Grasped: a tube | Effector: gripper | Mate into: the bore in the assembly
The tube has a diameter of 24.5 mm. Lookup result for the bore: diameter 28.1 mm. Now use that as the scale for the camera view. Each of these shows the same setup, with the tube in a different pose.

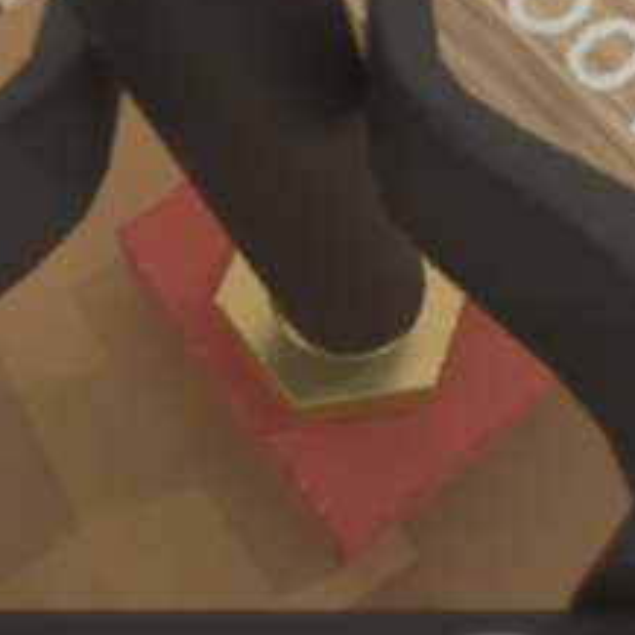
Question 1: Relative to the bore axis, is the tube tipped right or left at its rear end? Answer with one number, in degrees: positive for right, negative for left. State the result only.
-10.2
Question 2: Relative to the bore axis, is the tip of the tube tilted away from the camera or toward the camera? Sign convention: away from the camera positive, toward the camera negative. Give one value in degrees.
+3.5
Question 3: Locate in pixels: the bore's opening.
(346, 280)
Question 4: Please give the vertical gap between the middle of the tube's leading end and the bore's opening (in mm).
12 mm

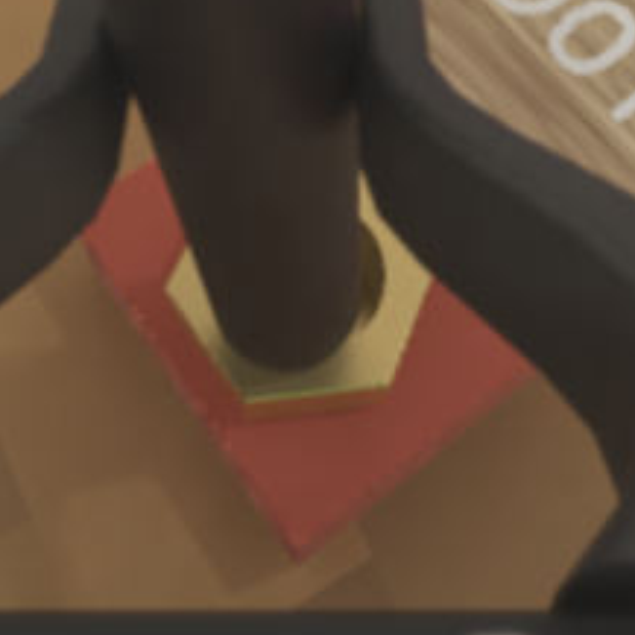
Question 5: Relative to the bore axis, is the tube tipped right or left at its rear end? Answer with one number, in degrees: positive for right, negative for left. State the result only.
-2.9
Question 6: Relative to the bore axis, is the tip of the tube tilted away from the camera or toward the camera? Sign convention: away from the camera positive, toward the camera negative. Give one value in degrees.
-1.2
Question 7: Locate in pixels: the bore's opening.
(302, 272)
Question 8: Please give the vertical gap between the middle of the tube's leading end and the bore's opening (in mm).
3 mm

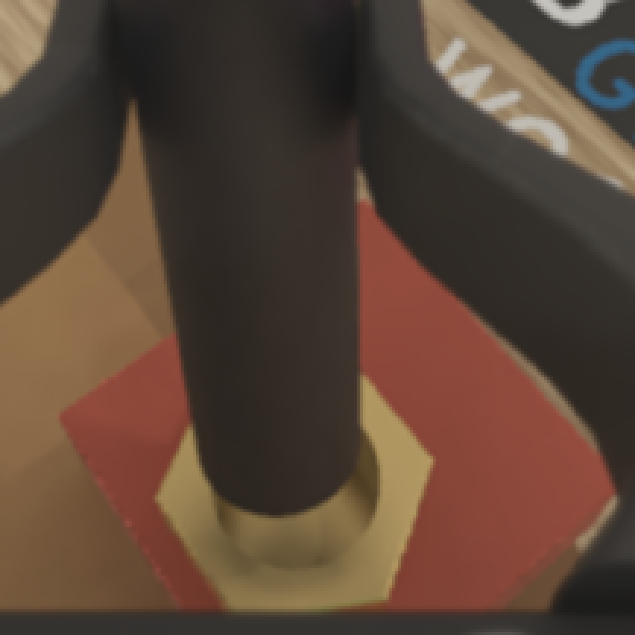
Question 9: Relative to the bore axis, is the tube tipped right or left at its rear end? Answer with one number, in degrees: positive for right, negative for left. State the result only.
-0.4
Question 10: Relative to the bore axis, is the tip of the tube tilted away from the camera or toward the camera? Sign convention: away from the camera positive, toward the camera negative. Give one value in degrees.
-13.2
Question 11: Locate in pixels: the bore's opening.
(295, 478)
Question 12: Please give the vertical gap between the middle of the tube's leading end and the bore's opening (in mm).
23 mm
